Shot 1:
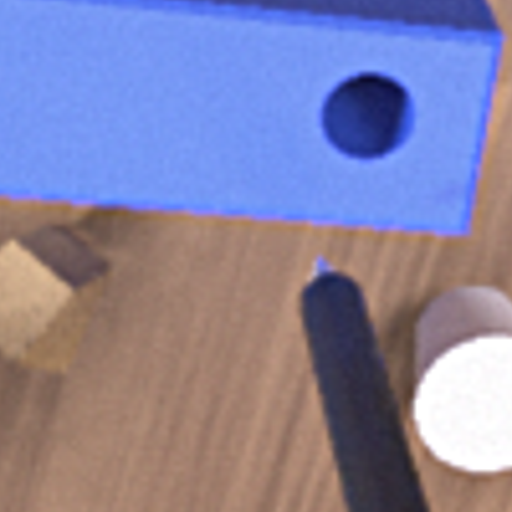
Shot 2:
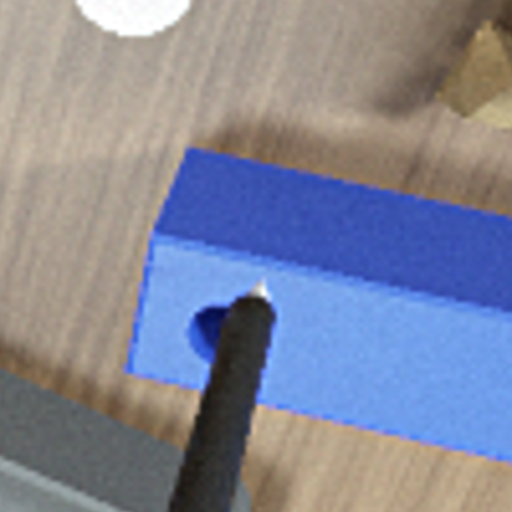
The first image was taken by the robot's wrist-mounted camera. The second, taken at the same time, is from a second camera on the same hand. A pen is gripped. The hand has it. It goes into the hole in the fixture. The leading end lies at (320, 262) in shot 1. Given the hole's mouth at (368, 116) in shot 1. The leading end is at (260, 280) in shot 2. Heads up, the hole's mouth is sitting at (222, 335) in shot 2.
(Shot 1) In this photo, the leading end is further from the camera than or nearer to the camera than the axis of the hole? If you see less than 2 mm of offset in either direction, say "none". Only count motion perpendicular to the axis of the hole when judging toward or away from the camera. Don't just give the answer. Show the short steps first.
Shot 1: leading end at (320, 262), hole at (368, 116)
Shot 2: leading end at (260, 280), hole at (222, 335)
Let g be the gap along the axis, d the offset away from shot 1's camera, and s the offset to the right in shot 1
s ≈ -8.8 mm
In shot 1 it looks 14.1 mm out along the axis: 0.4 g + 0.91 d + 0.04 s = 14.1
In shot 2 it looks -9.2 mm out along the axis: 0.46 g - 0.82 d + 0.35 s = -9.2
Solving: g = 8.4 mm, d = 12.2 mm
Answer: Further

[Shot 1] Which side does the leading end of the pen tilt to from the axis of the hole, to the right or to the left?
Left

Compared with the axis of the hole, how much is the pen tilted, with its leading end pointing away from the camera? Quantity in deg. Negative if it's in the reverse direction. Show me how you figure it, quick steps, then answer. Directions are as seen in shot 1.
Leading end at (320, 262)
30 mm back along its center line: (354, 387)
If it were straight, that would be at (347, 402)
The difference has a component of 12.9 px nearer to the camera
At about 8.87 px/mm, that's 12.9 / 8.87 = 1.5 mm
Its rear end leans asin(1.5 / 30) = 3° that way, so its leading end points further from the camera
Answer: 3

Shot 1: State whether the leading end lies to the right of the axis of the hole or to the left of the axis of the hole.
Left
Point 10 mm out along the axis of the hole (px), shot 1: (378, 152)
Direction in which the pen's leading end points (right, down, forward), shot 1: [-0.18, -0.33, 0.93]
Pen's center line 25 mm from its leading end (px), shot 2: (237, 368)
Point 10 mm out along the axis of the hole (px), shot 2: (214, 365)
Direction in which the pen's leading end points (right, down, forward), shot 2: [0.19, -0.42, 0.89]
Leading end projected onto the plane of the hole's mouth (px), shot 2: (266, 258)
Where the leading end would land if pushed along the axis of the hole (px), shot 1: (314, 229)
